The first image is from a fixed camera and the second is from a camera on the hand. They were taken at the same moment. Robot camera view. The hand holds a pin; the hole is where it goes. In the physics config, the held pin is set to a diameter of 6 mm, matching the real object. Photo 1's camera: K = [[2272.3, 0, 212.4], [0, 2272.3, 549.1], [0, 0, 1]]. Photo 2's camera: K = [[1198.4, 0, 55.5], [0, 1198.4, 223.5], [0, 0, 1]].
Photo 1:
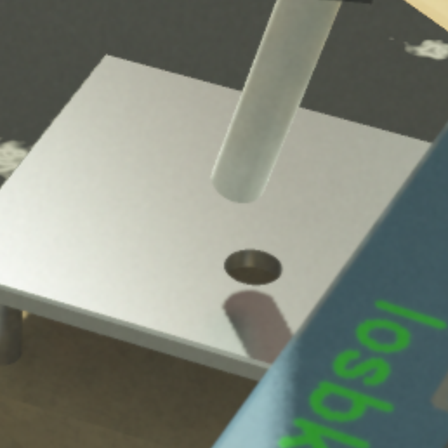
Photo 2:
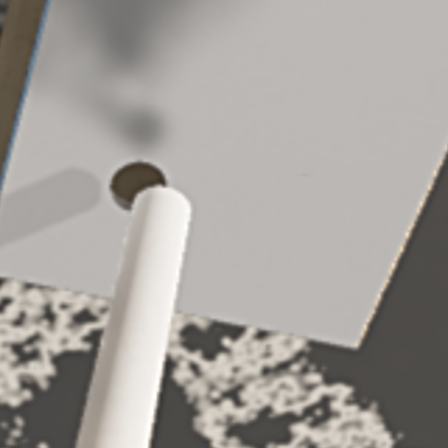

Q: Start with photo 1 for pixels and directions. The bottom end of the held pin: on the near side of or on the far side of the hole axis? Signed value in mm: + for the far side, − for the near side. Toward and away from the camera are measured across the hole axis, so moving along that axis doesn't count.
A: +1.9
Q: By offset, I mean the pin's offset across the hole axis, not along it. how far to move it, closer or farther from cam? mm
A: closer, 1.9 mm
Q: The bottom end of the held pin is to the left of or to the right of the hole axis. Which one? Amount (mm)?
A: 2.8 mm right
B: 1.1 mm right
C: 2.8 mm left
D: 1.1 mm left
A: C
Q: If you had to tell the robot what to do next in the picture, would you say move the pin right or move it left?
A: I'd say move it right.
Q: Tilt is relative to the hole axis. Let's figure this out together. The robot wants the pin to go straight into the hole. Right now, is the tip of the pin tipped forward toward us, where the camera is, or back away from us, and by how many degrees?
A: Back away from us, 13 degrees.
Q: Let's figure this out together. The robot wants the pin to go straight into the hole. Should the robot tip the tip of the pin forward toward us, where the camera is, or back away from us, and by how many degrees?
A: Forward toward us, 13 degrees.
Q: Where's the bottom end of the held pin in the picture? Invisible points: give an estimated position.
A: (236, 186)
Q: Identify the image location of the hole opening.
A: (253, 267)
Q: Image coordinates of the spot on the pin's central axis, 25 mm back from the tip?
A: (298, 27)
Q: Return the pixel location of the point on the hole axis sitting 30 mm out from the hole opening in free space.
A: (278, 34)
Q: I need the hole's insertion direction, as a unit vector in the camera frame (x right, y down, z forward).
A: [-0.07, 0.71, 0.70]
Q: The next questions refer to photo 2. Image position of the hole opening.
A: (138, 187)
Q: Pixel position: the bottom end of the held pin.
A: (162, 204)
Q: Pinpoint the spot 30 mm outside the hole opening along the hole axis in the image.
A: (164, 337)
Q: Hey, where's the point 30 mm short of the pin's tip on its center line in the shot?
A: (117, 418)
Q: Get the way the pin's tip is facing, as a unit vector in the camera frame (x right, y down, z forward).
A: [0.20, -0.65, 0.73]
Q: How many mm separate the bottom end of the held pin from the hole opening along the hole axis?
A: 9.4 mm
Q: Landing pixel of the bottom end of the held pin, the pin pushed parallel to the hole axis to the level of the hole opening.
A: (154, 164)
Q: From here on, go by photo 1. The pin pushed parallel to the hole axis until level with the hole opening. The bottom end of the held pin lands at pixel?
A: (229, 254)
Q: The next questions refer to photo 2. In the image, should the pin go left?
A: Yes
